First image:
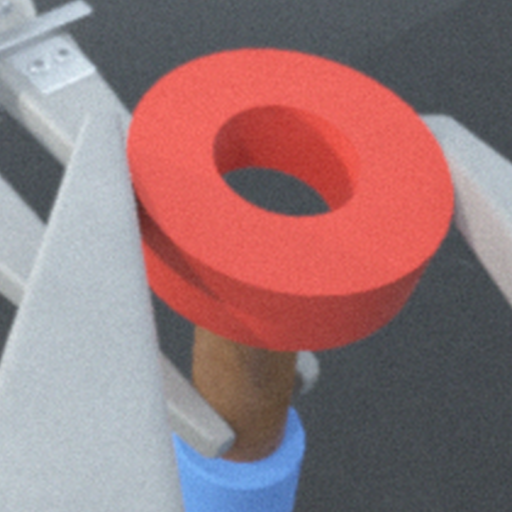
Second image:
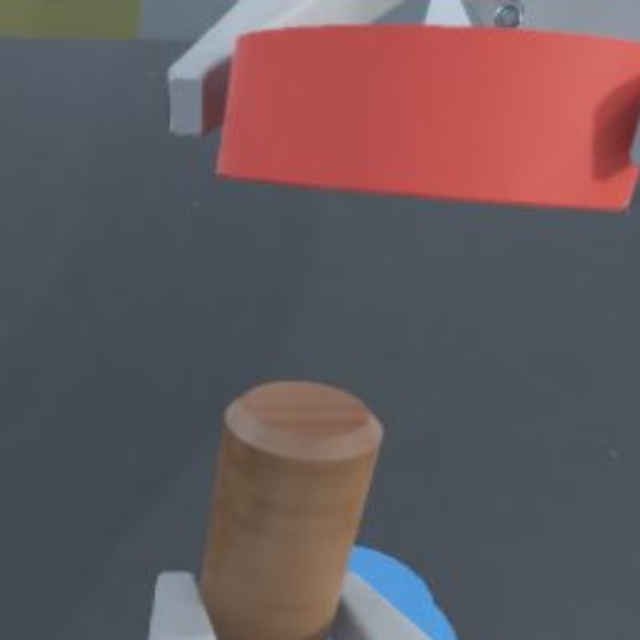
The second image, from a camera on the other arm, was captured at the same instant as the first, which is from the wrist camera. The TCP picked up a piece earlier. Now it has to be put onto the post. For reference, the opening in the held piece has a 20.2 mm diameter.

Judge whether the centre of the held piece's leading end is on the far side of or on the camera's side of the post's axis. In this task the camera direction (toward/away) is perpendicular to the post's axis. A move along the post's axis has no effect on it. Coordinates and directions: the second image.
Far side
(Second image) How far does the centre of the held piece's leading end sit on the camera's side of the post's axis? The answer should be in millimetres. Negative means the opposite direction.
-11.8
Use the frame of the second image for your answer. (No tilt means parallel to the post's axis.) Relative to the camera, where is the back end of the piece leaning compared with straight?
Away from the camera
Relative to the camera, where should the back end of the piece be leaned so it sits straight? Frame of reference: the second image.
Toward the camera
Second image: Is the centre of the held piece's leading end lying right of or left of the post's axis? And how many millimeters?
Right, 6.1 mm
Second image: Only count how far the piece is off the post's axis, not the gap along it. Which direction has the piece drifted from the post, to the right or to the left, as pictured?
It has drifted to the right.
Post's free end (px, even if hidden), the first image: (255, 267)
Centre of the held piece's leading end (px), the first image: (266, 219)
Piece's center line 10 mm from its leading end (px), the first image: (280, 176)
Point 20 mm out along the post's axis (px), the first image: (265, 177)
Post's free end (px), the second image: (305, 407)
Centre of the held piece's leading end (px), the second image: (409, 190)
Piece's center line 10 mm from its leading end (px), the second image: (431, 91)
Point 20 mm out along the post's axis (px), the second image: (339, 239)
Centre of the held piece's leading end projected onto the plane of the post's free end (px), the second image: (364, 375)
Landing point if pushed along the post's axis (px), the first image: (254, 324)
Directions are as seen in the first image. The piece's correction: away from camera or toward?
Away from the camera.
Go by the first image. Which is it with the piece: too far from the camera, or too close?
Too close to the camera, 13.2 mm.
